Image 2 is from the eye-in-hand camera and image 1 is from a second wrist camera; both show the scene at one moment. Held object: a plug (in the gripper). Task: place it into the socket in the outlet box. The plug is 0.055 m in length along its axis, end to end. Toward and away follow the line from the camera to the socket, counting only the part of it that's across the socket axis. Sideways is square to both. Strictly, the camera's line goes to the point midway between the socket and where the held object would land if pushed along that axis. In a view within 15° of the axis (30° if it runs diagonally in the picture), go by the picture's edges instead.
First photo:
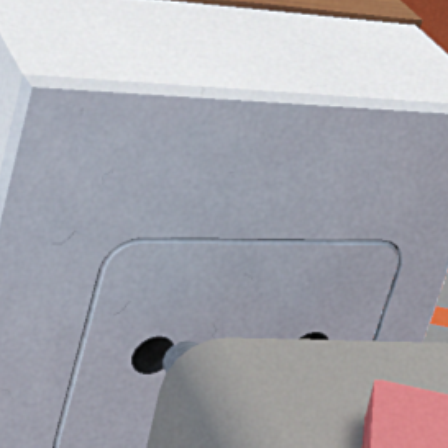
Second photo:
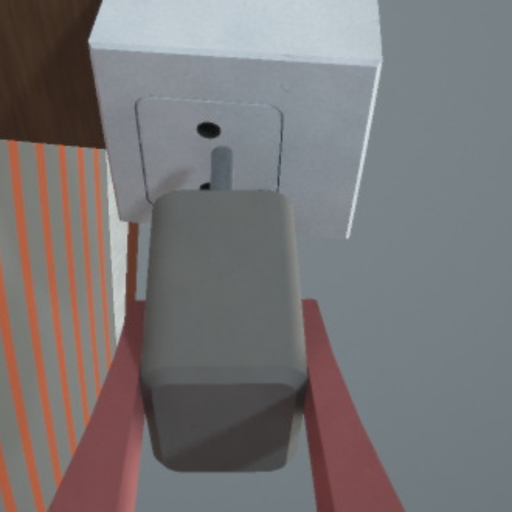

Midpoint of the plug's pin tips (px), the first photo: (267, 358)
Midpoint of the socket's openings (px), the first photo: (234, 352)
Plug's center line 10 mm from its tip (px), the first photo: (299, 408)
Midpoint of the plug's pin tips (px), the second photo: (222, 186)
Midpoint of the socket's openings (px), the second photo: (209, 161)
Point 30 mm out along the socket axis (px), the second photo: (191, 285)
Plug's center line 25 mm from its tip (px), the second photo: (223, 285)
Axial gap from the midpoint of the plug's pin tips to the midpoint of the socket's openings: 5.7 mm
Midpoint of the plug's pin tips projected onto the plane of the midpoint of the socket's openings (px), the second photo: (225, 164)
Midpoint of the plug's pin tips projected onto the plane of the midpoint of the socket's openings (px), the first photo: (247, 327)
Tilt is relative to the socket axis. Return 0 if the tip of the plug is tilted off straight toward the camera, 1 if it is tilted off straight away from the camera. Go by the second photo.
1
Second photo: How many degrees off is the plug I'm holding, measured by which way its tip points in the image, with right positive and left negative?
-6°
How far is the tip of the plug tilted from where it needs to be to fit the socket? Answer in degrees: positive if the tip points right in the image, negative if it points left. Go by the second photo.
-6°
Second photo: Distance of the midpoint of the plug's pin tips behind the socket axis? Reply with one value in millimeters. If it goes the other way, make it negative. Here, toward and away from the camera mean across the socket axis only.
0.4
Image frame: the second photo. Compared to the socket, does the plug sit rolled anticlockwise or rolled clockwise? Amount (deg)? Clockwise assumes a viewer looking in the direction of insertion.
0°
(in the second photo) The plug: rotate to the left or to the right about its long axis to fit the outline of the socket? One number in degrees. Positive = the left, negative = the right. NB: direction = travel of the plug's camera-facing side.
0
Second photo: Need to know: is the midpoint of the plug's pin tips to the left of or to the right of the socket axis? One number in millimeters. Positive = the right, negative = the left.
3.3
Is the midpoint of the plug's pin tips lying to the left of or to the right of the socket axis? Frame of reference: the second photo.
Right
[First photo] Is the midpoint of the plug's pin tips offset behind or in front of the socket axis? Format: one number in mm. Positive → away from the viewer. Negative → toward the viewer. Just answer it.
-2.0
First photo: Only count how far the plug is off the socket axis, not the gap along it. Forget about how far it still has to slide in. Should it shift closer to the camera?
No
